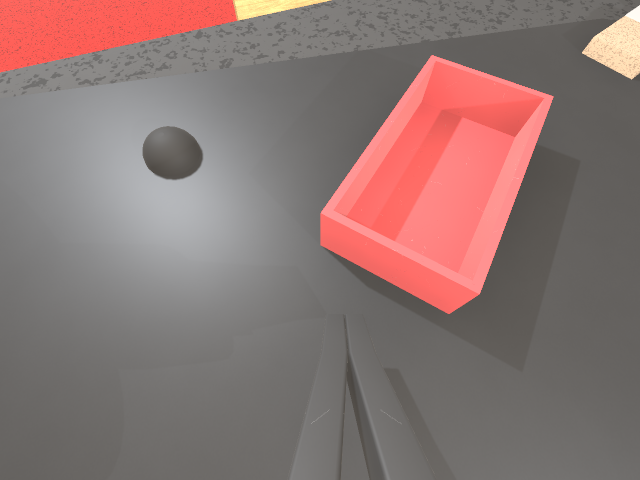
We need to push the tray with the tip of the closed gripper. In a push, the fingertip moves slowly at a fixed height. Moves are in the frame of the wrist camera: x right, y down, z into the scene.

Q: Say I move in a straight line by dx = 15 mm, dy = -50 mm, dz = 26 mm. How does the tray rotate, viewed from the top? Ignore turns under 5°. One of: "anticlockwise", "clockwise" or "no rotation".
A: clockwise

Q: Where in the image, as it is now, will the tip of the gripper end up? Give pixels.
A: [370, 211]
